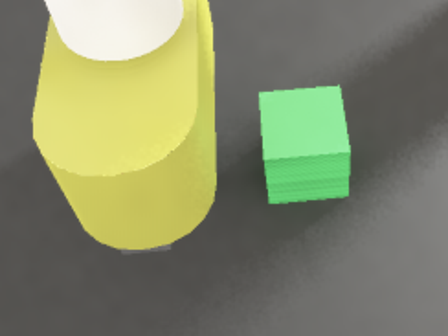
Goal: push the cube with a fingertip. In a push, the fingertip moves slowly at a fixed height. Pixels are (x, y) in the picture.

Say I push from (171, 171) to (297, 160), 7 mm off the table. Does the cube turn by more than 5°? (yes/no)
no
